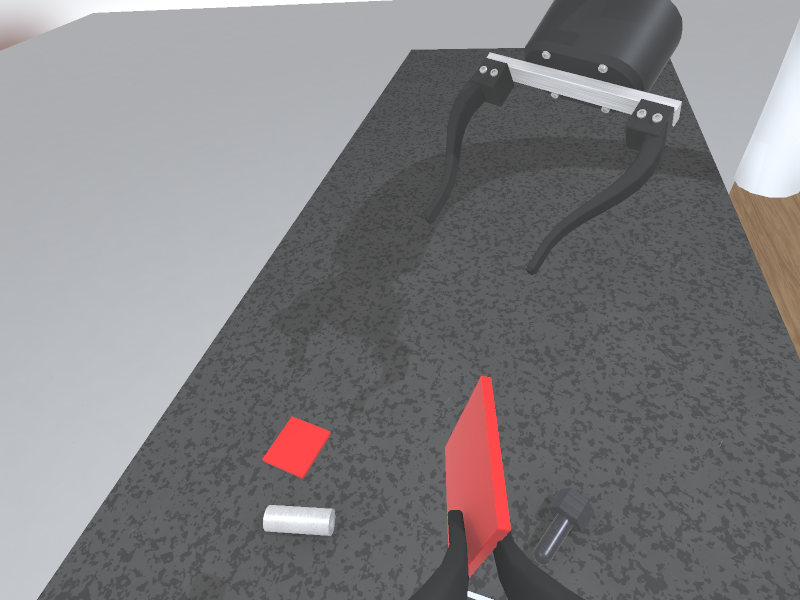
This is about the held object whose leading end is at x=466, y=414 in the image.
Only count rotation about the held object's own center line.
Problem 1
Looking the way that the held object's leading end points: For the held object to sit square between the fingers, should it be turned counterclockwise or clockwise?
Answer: Counterclockwise
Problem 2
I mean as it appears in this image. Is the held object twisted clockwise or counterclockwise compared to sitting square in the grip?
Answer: Clockwise
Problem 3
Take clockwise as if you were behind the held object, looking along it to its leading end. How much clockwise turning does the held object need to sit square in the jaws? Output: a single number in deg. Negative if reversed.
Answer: -16.9
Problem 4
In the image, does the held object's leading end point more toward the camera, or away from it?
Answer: Away
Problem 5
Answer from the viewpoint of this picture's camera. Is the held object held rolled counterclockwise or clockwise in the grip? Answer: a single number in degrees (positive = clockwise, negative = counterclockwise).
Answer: 16.9
